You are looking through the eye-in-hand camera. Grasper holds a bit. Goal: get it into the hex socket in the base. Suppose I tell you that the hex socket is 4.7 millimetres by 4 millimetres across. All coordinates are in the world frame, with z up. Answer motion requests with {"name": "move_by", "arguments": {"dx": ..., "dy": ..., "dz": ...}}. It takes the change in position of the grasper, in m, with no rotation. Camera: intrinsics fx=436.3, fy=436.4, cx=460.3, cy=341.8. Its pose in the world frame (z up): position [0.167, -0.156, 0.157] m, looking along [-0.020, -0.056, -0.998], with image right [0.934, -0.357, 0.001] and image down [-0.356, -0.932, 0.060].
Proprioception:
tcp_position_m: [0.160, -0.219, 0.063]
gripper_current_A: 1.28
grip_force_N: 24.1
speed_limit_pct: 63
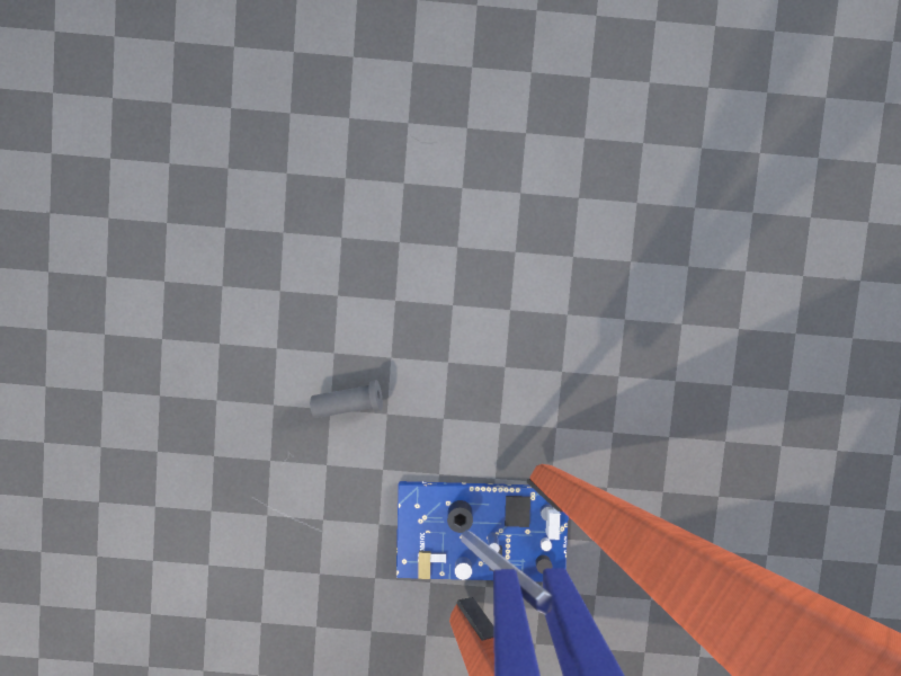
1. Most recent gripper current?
1.28 A
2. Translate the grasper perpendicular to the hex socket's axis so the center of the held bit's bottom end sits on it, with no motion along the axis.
{"name": "move_by", "arguments": {"dx": -0.002, "dy": 0.001, "dz": 0.000}}
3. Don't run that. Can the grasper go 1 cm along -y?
{"name": "move_by", "arguments": {"dx": 0.000, "dy": -0.010, "dz": 0.000}}
